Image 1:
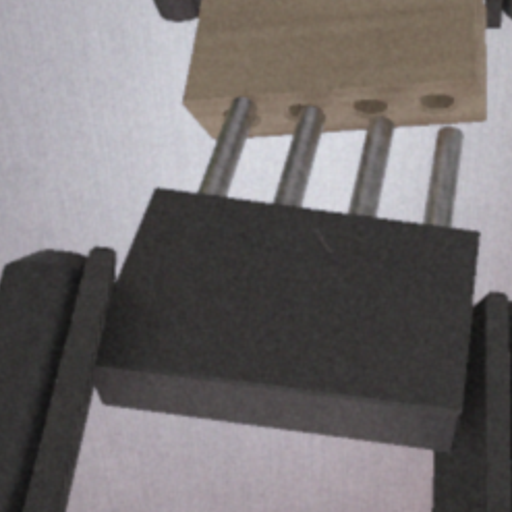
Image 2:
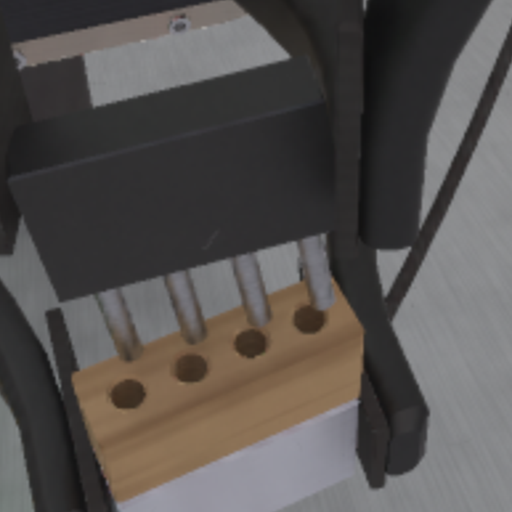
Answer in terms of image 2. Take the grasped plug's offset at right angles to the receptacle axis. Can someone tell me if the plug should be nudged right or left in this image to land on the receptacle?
It should be nudged left.

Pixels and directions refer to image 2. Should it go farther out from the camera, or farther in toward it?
Farther in toward the camera, 2.4 mm.

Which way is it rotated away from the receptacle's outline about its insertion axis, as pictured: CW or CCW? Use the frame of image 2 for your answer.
CW

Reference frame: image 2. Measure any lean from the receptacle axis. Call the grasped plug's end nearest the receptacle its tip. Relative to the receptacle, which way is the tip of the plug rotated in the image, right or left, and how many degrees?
Right, 8 degrees

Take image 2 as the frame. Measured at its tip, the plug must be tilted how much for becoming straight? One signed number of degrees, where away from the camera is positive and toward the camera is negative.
+11°

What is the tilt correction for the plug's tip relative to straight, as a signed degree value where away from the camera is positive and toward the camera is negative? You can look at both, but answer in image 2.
+11°

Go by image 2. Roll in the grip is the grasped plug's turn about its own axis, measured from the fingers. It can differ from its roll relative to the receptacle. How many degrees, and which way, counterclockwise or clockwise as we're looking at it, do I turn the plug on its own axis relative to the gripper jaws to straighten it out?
13 degrees clockwise

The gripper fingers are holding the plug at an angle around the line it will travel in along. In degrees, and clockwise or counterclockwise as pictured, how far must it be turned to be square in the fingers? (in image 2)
13 degrees, clockwise
